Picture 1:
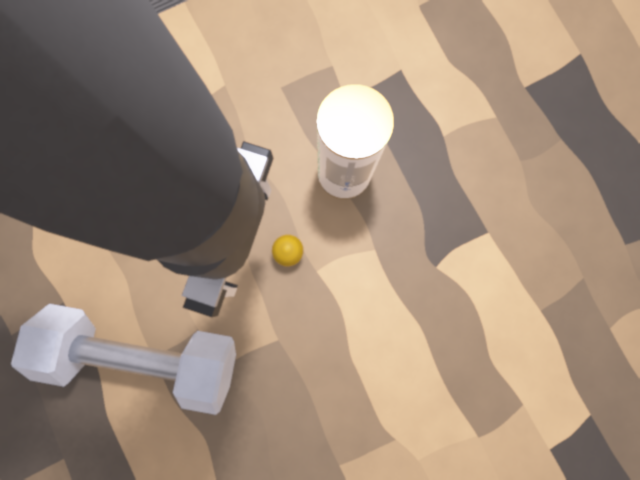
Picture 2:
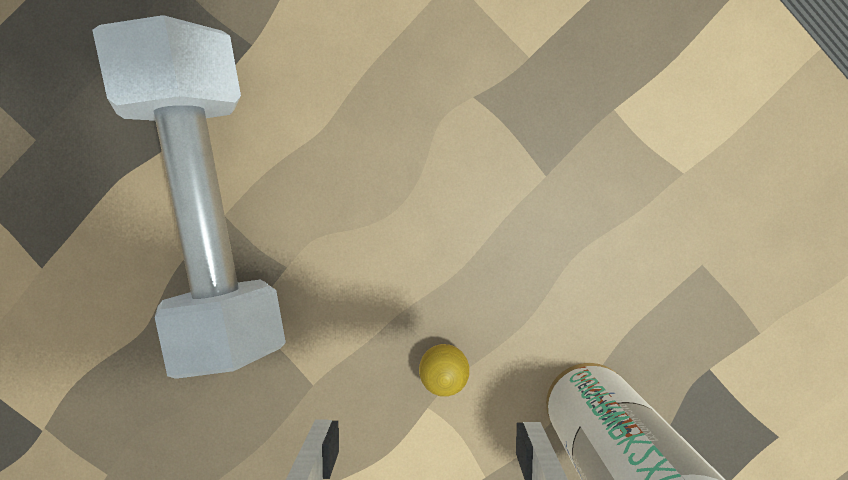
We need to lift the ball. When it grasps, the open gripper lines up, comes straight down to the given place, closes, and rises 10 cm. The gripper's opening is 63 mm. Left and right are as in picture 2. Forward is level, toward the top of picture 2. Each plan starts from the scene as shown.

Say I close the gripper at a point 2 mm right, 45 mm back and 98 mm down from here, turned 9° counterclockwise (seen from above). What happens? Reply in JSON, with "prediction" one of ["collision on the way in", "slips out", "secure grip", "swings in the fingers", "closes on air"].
{"prediction": "closes on air"}

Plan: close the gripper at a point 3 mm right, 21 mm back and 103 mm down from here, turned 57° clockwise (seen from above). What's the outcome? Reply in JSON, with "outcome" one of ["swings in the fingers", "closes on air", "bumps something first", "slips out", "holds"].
{"outcome": "holds"}

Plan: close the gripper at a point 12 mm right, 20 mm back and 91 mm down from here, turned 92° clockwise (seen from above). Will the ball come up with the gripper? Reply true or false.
false
